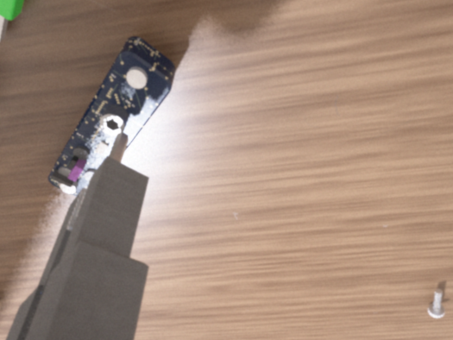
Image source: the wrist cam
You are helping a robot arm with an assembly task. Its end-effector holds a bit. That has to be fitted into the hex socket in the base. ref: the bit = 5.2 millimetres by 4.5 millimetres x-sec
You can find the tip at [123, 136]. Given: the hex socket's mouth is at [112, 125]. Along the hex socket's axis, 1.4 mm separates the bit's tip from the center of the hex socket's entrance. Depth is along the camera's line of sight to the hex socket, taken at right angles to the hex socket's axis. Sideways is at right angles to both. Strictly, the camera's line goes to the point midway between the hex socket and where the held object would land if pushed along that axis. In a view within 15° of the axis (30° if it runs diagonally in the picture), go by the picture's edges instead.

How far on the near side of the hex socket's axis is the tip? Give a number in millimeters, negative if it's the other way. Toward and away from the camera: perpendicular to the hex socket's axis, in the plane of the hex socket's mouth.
-2.0
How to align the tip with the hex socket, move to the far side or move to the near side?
Near side
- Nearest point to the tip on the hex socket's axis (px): [111, 127]
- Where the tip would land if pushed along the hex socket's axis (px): [124, 134]
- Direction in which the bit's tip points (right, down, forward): [0.02, -0.75, 0.66]
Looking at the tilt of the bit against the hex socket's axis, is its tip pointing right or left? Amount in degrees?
0°
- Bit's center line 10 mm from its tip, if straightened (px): [117, 151]
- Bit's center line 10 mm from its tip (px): [117, 151]
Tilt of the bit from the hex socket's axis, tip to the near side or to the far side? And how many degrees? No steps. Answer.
0°
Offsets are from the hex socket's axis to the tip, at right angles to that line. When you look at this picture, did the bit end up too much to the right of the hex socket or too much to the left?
right
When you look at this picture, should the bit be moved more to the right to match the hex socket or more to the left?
left
